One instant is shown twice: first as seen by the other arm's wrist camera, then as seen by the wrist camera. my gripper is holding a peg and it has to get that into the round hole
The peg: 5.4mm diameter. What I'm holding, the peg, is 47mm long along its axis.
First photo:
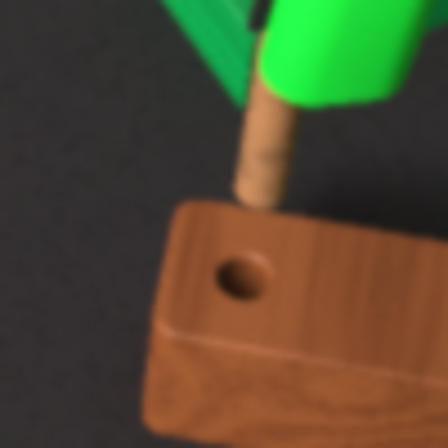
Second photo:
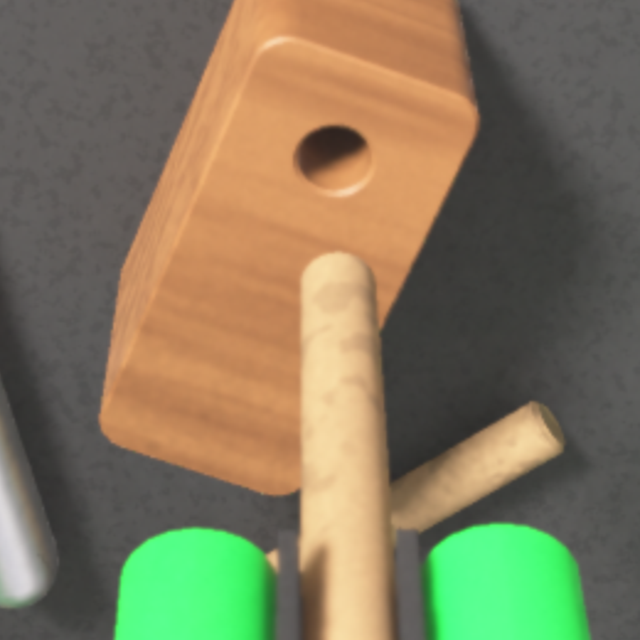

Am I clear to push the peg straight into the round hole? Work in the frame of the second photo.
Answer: Yes. It's lined up and straight, so slide it straight in.
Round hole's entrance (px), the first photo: [244, 276]
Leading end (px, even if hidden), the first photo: [260, 191]
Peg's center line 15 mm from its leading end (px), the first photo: [275, 104]
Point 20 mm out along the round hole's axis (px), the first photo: [262, 171]
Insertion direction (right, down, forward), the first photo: [0.02, 0.53, 0.85]
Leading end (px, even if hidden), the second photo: [338, 280]
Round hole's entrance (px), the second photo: [334, 160]
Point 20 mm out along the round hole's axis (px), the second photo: [339, 307]
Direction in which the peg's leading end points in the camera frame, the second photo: [0.04, -0.38, 0.92]
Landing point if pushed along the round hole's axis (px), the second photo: [334, 163]
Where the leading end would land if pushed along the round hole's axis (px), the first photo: [245, 276]
